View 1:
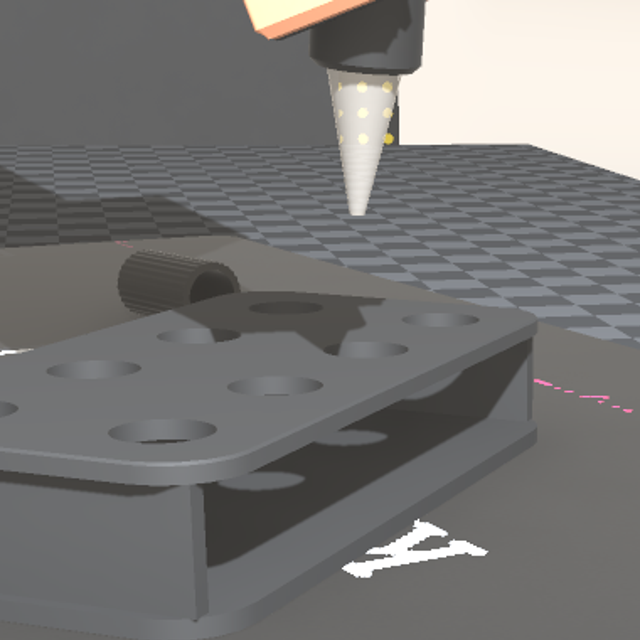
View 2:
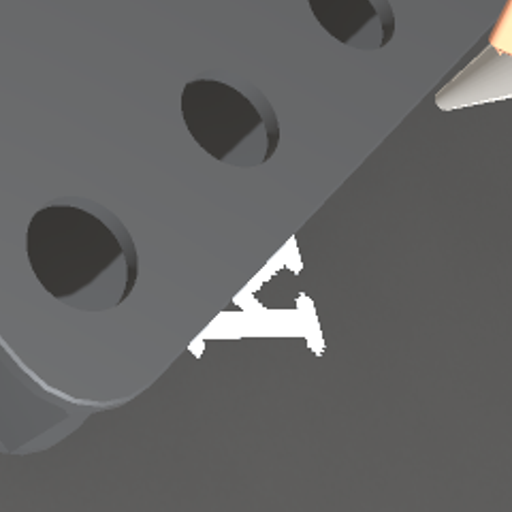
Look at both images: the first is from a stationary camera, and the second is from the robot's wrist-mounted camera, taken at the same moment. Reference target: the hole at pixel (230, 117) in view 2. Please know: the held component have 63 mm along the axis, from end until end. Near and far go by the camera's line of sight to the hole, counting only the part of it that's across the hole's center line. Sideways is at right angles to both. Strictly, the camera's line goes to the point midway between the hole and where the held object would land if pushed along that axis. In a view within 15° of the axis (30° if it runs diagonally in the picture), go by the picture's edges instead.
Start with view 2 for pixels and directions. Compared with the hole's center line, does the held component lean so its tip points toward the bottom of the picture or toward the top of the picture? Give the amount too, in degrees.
up, 6 deg

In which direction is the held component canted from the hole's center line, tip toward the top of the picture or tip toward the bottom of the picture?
up

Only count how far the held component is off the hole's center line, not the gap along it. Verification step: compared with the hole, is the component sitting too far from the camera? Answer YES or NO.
YES

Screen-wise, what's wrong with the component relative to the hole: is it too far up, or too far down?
It's too far down on the screen.

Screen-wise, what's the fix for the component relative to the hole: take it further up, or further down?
Take it further up on the screen.

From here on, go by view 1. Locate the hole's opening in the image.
[275, 385]

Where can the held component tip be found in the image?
[357, 214]

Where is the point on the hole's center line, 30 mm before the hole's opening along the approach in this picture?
[267, 175]

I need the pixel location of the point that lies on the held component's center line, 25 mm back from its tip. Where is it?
[366, 29]

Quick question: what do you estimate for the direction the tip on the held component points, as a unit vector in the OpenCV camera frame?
[-0.11, 0.93, 0.35]

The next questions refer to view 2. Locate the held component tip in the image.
[443, 101]

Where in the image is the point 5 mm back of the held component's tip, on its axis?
[476, 84]

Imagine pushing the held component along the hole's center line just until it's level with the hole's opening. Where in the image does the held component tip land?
[310, 194]

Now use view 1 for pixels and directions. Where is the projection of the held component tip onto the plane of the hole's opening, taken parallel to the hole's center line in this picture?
[361, 392]

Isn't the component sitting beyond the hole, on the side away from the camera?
No
